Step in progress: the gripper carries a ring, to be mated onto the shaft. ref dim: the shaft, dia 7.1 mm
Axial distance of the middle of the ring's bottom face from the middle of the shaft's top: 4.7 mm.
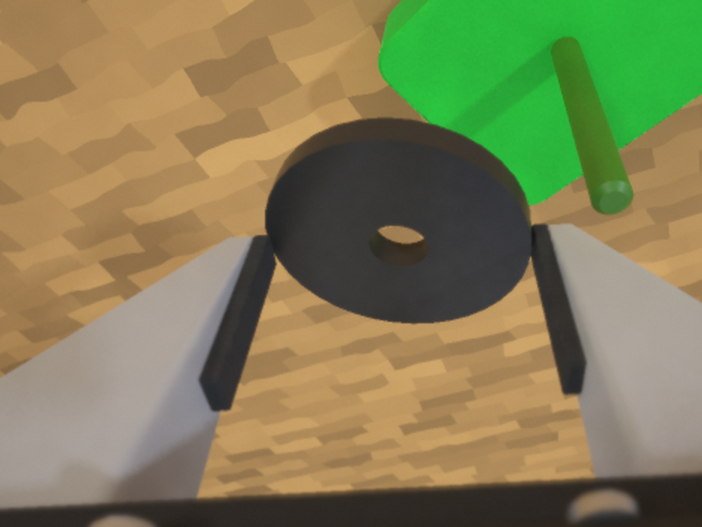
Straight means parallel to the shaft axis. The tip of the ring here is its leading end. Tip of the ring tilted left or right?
Right
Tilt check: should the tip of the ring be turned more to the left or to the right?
left
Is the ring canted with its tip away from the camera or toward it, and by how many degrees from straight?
Tip toward the camera, 6°
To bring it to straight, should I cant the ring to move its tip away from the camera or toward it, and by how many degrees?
Tip away from the camera, 6°
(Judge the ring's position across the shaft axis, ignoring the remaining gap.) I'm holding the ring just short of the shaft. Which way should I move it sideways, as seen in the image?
Right.
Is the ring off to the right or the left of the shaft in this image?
The left
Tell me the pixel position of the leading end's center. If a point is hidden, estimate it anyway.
[402, 223]
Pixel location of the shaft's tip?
[613, 202]
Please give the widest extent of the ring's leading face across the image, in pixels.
259 px
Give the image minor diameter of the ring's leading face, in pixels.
181 px
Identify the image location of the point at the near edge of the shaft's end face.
[614, 191]
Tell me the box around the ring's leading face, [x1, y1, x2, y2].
[273, 116, 531, 301]
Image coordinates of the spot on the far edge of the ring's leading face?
[426, 301]
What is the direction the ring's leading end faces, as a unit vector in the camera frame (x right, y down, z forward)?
[0.06, -0.76, 0.65]
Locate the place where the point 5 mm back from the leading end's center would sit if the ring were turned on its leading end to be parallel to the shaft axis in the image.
[400, 244]
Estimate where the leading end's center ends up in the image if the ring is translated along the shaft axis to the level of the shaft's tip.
[404, 206]
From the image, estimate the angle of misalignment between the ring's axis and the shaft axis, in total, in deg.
7 degrees
